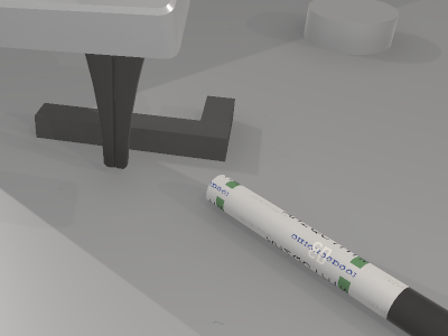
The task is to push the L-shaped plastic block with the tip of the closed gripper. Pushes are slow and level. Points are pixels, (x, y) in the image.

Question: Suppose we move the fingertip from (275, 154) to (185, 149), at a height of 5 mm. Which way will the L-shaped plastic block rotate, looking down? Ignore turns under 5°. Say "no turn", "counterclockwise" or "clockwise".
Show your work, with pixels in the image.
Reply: In the image, it goes mostly left.
The center of mass is at (150, 128).
The push's line passes below the center of mass.
Pushing left, below the center of mass, turns it clockwise.
Answer: clockwise
